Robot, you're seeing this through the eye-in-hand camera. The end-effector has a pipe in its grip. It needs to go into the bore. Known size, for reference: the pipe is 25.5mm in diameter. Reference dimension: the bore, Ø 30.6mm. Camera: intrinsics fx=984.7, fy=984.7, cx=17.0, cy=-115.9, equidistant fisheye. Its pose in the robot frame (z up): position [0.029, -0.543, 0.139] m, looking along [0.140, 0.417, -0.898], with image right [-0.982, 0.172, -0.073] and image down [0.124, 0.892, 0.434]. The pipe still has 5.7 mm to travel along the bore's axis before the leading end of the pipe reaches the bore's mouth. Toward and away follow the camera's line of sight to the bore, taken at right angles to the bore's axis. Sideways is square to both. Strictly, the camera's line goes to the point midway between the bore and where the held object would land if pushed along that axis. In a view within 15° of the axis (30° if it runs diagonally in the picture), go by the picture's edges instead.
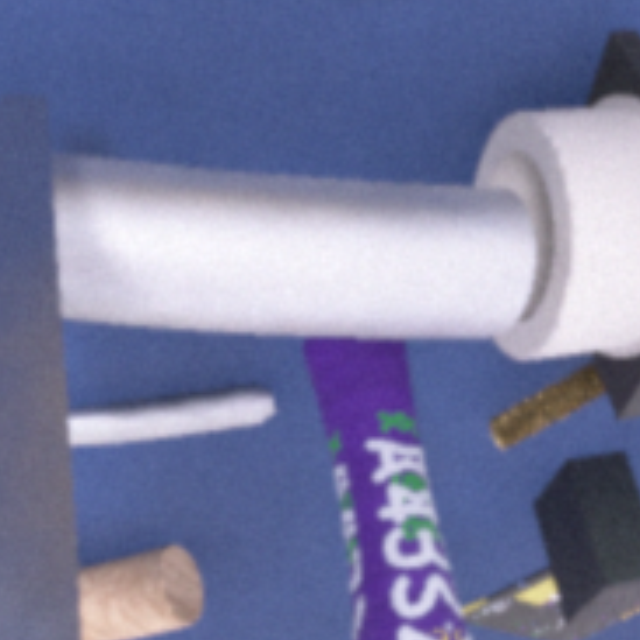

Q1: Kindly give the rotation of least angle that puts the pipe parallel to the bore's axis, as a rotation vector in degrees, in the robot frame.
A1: [0, 0, 7]
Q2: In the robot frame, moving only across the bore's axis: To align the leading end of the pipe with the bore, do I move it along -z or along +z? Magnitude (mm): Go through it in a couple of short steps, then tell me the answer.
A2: Move toward the bottom of the picture ≈ -4.1 mm, along [0.10, 0.67, 0.74]
Move to the far side ≈ 4.1 mm, along [0.11, 0.73, -0.67]
z: -4.1 × 0.74 + 4.1 × -0.67 = -5.8 mm
So: -z, 5.8 mm
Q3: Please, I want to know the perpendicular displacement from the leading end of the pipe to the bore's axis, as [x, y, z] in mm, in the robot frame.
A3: [0.0, 0.2, -5.8]
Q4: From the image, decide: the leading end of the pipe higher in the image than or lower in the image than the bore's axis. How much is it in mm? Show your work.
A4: Leading end at (496, 262), bore at (516, 236)
Gap along the axis ≈ 5.7 mm
Pushed straight in, it lands at (526, 259)
Its miss has a component of 23.5 px toward the bottom of the picture
Scale that way ≈ 5.69 px/mm
Offset = 23.5 / 5.69 = 4.1 mm
So: Lower, 4.1 mm
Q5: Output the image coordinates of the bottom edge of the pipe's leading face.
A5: (491, 336)
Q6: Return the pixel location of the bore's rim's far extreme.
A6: (483, 240)
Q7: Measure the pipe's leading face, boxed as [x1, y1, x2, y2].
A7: [462, 188, 534, 336]
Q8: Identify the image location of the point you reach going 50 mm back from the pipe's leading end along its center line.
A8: (215, 250)
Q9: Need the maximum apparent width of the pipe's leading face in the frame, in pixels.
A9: 148 px
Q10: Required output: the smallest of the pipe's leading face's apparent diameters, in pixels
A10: 71 px
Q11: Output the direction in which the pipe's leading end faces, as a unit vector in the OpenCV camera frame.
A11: [0.99, 0.13, -0.01]
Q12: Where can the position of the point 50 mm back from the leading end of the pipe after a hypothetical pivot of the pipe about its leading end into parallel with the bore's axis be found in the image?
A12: (208, 275)
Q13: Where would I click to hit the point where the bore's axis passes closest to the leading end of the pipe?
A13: (487, 239)
